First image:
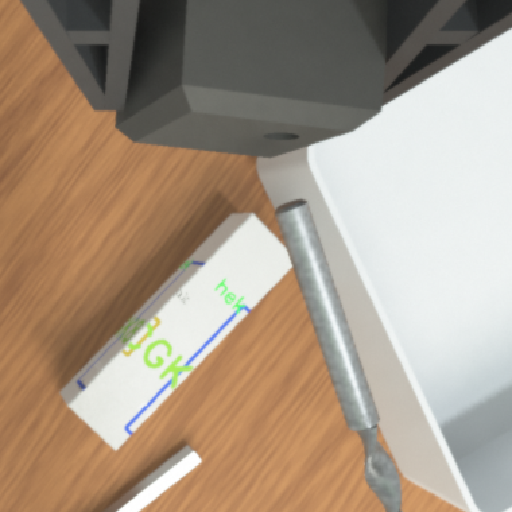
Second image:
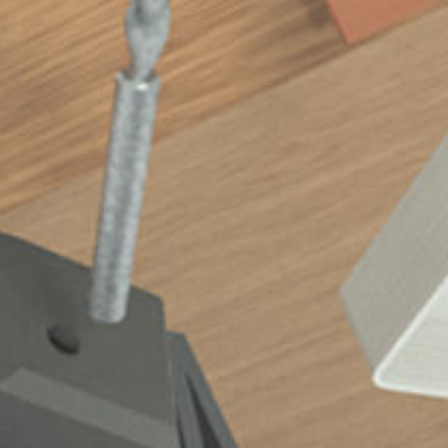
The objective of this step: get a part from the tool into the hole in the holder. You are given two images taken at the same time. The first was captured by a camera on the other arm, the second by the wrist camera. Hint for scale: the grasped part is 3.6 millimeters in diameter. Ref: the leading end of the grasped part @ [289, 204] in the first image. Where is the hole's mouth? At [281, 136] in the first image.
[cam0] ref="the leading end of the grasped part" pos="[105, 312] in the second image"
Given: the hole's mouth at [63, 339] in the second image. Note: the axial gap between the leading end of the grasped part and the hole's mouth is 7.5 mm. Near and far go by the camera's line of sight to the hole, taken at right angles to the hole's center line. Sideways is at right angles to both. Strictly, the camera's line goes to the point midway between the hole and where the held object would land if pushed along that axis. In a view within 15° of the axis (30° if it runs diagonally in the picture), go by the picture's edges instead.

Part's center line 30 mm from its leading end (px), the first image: [373, 452]
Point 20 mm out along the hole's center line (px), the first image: [268, 320]
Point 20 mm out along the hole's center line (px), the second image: [182, 212]
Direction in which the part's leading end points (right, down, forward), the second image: [0.00, 0.74, 0.67]
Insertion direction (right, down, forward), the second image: [-0.45, 0.60, 0.66]
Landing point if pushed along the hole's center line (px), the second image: [62, 357]
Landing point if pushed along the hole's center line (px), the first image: [294, 132]
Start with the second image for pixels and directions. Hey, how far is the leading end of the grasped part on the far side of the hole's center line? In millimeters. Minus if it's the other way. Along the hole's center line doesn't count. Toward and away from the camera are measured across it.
-2.2
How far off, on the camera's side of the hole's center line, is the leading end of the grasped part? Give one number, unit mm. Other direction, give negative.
2.2
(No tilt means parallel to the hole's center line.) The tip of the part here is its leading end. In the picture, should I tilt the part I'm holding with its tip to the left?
Yes
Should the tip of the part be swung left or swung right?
It should be swung left.
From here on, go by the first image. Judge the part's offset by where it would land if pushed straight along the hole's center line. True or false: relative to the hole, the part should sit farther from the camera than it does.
True
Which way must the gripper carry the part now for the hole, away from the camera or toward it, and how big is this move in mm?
Away from the camera, 2.1 mm.
